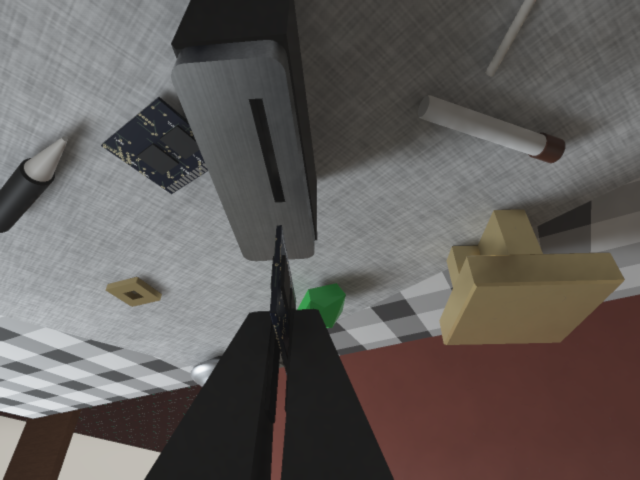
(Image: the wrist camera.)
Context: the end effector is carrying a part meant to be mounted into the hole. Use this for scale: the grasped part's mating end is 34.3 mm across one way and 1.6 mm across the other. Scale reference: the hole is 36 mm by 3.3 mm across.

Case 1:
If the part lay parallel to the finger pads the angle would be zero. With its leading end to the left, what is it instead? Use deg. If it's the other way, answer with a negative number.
+2
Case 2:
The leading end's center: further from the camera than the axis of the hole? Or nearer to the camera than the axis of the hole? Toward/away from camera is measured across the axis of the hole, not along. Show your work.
Leading end at x=287, y=265, hole at x=269, y=157
Gap along the axis ≈ 11.2 mm
Pushed straight in, it lands at x=288, y=238
Its miss has a component of 78.3 px further from the camera
Scale that way ≈ 2.22 px/mm
Offset = 78.3 / 2.22 = 35.3 mm
=> further
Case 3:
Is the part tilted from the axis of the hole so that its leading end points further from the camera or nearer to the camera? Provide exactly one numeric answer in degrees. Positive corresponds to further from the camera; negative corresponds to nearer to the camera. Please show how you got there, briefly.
If it were straight, the part would be seen about 56° from end-on
It's seen about 45° from end-on
Its rear end leans 56 - 45 = 11° nearer to the camera, so its leading end points further from the camera
=> +11
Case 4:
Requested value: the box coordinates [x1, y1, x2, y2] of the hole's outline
[248, 98, 285, 202]
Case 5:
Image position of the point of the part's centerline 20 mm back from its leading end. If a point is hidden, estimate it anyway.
x=285, y=314
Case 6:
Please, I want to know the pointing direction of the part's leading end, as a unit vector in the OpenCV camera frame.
[-0.04, -0.65, 0.76]
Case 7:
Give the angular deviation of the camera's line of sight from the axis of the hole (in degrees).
41
